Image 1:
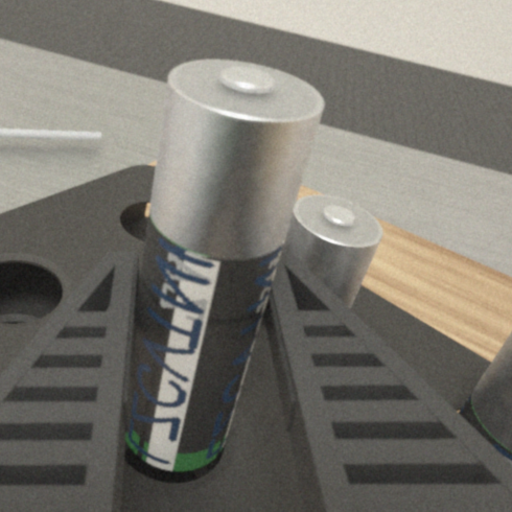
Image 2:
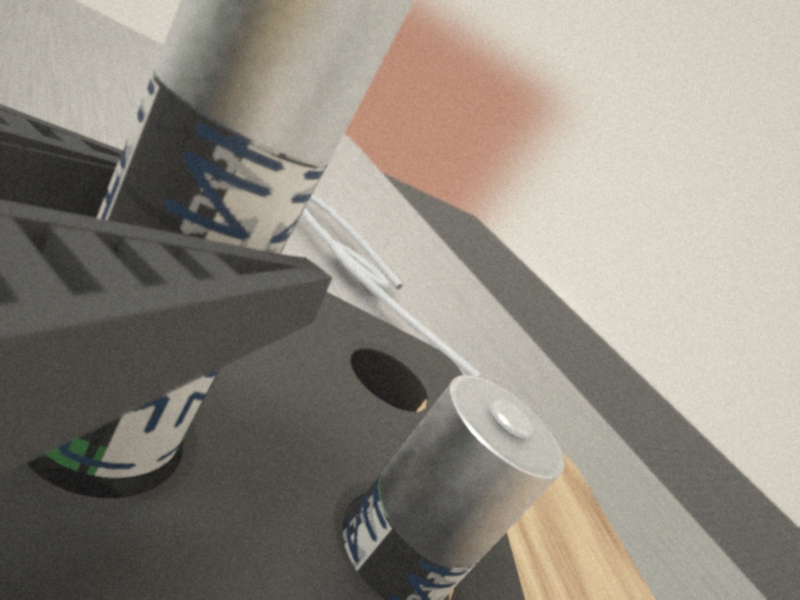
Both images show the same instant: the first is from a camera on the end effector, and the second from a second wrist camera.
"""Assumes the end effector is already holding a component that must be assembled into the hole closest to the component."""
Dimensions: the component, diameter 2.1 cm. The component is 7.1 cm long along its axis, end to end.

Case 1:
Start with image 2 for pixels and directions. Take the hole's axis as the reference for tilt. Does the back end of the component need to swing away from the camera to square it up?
No

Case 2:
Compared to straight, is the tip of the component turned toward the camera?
Yes

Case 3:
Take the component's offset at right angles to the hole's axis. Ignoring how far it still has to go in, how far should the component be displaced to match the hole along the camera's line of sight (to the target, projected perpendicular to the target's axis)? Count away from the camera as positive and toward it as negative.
+0.8 mm

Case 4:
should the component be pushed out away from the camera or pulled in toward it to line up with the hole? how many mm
pushed out away from the camera, 0.8 mm
